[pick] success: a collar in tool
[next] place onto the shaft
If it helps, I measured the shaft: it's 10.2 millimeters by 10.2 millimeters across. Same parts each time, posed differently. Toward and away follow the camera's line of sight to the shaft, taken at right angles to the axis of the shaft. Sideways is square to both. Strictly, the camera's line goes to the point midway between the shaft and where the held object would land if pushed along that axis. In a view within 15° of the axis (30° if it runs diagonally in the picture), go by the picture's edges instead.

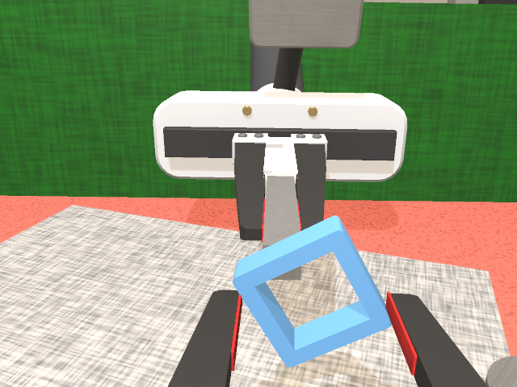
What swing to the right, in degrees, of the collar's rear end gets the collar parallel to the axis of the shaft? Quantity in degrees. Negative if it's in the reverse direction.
2
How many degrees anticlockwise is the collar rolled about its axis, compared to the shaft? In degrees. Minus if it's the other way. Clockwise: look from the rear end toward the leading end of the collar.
29
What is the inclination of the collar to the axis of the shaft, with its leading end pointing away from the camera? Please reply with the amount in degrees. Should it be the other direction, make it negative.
0
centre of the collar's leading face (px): (311, 283)
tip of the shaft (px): (282, 262)

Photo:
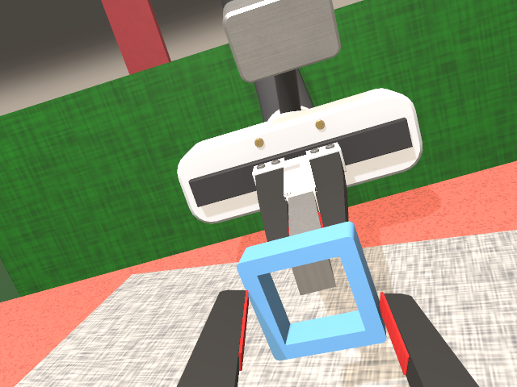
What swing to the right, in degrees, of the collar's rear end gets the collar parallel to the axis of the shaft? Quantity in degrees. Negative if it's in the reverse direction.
9
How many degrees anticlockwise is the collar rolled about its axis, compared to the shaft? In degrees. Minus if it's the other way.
3
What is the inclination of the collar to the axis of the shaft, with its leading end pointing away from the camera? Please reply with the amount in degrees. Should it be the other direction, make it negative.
-1
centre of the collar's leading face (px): (314, 283)
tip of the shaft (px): (313, 275)

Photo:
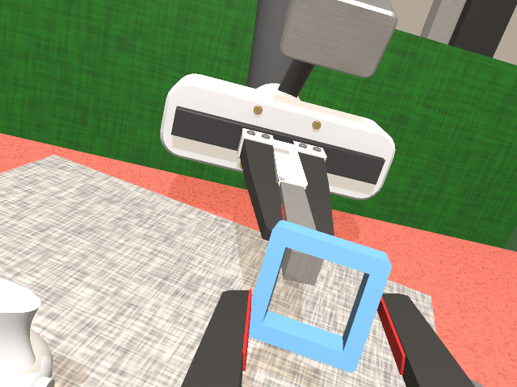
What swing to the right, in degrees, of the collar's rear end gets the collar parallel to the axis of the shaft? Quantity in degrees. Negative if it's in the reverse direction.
7
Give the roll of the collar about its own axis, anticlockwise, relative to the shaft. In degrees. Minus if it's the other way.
0
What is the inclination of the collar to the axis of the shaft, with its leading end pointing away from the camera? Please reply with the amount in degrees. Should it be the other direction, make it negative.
17
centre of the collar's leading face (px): (316, 287)
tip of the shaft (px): (303, 268)

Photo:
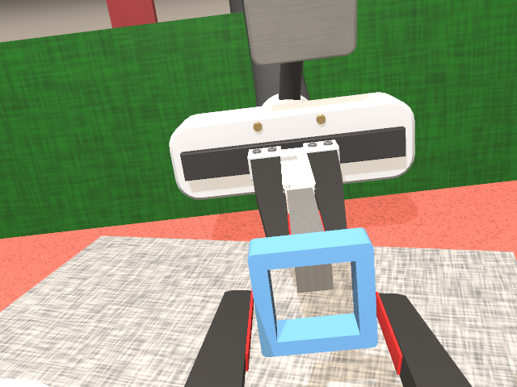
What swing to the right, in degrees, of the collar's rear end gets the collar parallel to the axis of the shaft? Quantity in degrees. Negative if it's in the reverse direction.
0
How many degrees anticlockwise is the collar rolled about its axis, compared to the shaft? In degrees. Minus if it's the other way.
0
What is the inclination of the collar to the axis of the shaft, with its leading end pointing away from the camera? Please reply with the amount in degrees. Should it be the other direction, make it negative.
0
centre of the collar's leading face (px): (311, 283)
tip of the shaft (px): (314, 275)

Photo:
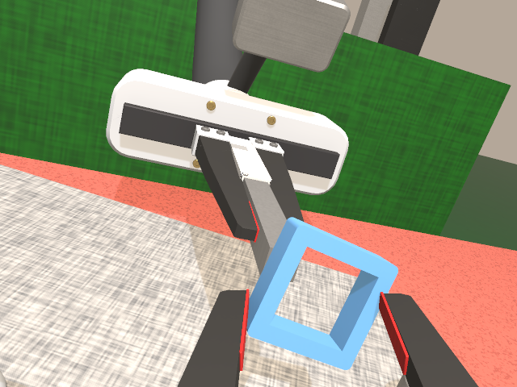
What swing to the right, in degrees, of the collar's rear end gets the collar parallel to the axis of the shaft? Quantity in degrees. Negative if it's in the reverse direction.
-7
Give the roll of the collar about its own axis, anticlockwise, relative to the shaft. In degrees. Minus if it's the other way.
-13
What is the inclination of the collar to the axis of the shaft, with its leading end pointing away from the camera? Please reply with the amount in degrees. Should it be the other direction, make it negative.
11
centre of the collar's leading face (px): (313, 287)
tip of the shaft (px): (281, 265)

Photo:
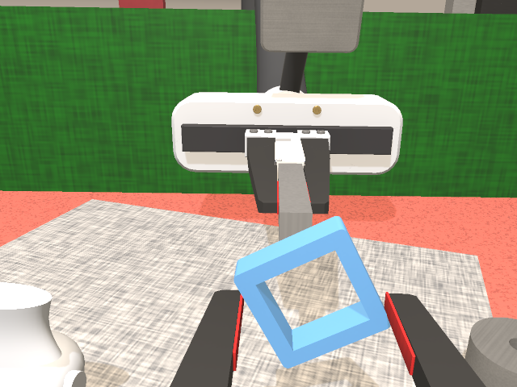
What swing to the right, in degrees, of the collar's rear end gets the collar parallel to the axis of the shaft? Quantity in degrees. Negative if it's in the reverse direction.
0
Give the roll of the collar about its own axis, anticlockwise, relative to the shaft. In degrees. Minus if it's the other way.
27
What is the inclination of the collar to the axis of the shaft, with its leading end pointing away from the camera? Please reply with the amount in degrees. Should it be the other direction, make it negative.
1
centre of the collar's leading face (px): (310, 284)
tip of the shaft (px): (295, 227)

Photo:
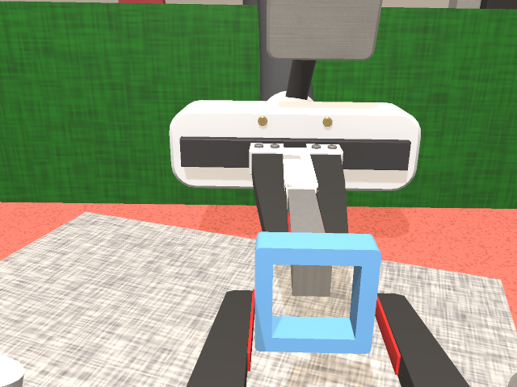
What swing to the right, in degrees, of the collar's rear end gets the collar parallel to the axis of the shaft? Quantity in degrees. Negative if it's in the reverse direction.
0
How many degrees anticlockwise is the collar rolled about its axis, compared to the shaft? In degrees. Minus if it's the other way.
0
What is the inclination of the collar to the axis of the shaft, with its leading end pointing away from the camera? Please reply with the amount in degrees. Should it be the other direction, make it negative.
0
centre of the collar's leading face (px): (312, 283)
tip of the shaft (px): (312, 279)

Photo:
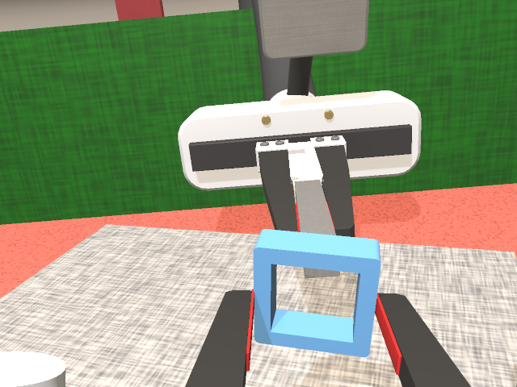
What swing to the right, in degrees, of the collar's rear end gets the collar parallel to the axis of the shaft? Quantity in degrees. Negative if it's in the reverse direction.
10
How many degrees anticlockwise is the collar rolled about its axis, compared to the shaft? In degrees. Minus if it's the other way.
-6
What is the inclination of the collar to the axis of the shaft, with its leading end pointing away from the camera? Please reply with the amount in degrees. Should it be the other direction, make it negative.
-3
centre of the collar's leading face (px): (316, 282)
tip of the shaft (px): (321, 261)
